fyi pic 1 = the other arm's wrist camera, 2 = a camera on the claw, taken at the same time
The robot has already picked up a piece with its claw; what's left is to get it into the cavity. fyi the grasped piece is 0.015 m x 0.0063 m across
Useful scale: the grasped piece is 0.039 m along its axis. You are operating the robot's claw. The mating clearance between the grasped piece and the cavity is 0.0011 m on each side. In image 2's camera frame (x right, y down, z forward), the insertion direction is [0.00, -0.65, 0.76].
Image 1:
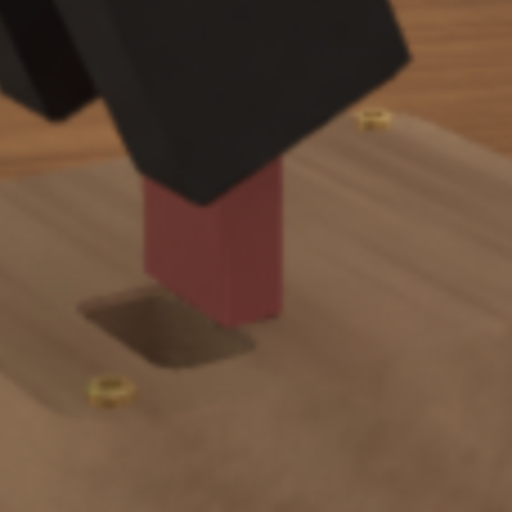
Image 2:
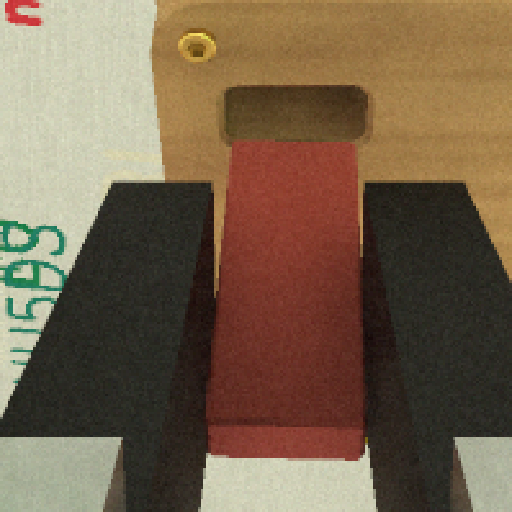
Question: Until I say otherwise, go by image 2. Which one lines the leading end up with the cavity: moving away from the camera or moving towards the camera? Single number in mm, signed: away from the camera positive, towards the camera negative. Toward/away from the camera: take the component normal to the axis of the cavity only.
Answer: -4.8
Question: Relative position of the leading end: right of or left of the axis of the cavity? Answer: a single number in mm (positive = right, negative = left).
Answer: -0.3
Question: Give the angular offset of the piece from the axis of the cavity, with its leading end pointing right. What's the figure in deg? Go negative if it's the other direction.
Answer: 1
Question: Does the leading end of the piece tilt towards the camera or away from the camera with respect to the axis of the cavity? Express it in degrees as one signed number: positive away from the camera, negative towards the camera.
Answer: 0
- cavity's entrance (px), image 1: [164, 326]
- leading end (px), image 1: [212, 296]
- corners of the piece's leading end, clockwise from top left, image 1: [148, 276], [199, 264], [279, 316], [226, 329]
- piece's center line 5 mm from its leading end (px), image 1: [211, 243]
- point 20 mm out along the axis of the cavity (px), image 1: [158, 109]
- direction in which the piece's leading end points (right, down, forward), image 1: [0.01, 0.94, 0.35]
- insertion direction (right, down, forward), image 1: [0.02, 0.94, 0.33]
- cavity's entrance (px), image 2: [295, 118]
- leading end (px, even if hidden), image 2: [293, 157]
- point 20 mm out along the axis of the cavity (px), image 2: [296, 241]
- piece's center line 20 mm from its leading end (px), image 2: [290, 284]
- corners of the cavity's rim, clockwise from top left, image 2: [222, 90], [369, 90], [365, 144], [225, 144]
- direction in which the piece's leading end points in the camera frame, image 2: [0.02, -0.65, 0.76]
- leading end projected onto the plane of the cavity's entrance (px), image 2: [293, 147]
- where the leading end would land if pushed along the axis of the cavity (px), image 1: [212, 315]
